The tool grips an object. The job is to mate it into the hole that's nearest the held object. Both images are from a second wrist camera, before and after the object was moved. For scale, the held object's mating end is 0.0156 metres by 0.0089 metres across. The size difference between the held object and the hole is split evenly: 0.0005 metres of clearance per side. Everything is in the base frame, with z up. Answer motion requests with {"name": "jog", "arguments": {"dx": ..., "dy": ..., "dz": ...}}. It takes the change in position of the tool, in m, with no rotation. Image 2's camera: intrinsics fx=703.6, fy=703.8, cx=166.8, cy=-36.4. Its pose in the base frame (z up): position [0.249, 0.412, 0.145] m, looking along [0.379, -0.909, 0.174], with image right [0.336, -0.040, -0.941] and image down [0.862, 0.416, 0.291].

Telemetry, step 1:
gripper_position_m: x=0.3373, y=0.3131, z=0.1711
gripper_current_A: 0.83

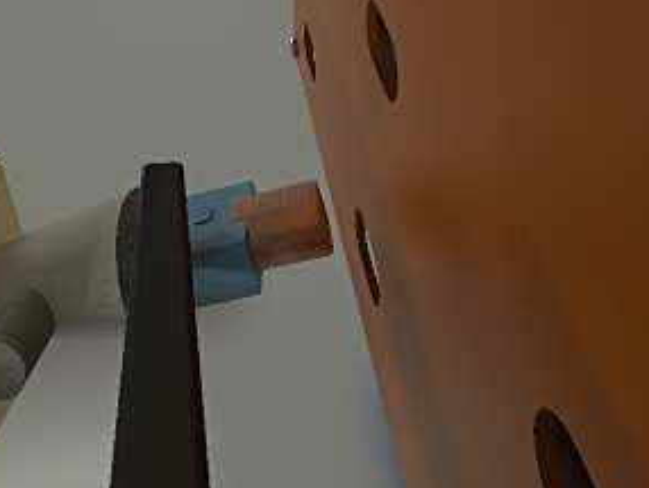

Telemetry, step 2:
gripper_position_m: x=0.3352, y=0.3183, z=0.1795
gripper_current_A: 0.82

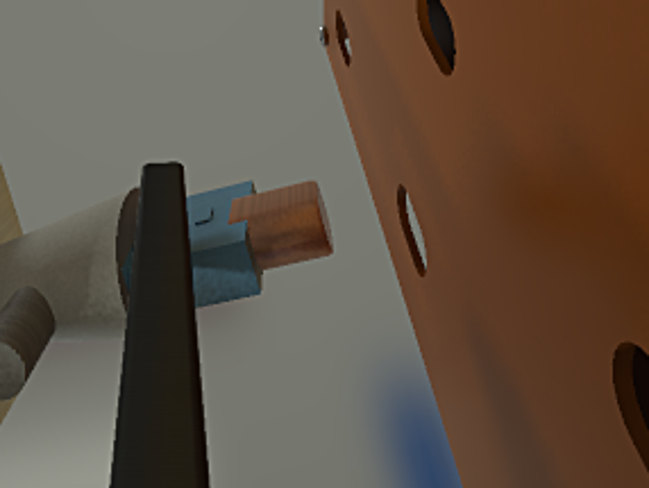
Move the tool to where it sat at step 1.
{"name": "jog", "arguments": {"dx": 0.0021, "dy": -0.0052, "dz": -0.0084}}
